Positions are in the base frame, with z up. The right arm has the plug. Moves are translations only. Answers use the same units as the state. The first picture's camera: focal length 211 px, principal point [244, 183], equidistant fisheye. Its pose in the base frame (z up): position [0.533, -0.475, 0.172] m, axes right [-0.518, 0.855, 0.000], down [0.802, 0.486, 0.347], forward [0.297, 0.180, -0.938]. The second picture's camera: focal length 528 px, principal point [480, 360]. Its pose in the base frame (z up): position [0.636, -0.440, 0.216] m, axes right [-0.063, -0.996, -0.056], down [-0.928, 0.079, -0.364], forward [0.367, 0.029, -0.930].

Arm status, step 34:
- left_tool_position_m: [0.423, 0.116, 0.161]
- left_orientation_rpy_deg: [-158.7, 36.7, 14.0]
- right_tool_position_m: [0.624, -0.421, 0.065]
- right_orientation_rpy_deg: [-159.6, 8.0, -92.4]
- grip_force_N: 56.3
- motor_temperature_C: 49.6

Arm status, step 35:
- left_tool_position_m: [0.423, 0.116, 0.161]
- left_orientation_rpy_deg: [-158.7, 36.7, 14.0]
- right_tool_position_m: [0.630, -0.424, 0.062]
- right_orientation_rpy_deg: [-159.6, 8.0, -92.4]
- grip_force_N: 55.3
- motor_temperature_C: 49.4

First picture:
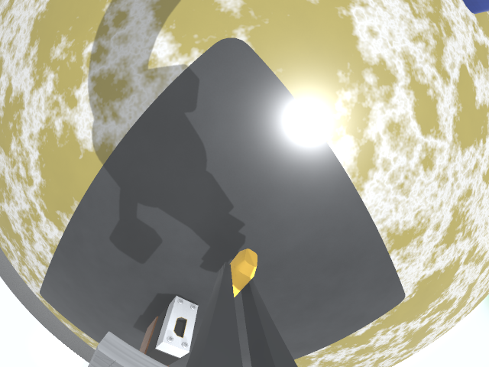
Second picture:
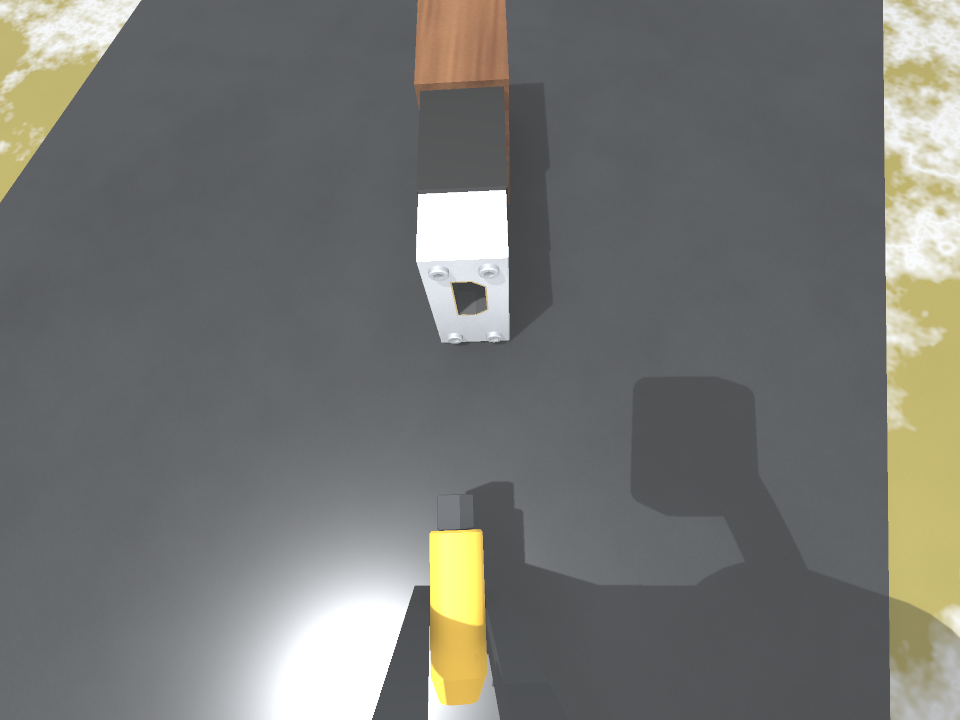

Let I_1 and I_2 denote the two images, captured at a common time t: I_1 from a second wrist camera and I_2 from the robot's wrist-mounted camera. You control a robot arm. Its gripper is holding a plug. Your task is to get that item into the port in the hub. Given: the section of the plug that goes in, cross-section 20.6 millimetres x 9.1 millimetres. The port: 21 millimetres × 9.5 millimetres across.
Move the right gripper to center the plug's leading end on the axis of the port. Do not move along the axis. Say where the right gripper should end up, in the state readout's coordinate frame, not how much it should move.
[0.630, -0.429, 0.065]

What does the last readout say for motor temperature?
49.4 C
